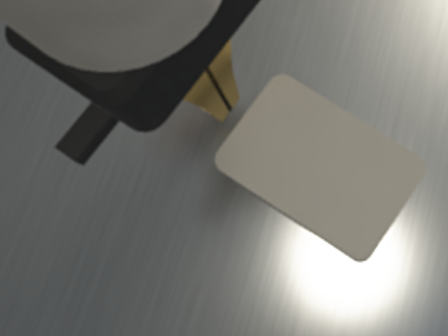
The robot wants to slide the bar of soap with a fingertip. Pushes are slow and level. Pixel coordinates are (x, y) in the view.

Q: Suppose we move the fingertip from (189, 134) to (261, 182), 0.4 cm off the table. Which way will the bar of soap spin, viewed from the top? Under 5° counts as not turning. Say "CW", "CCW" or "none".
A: CCW
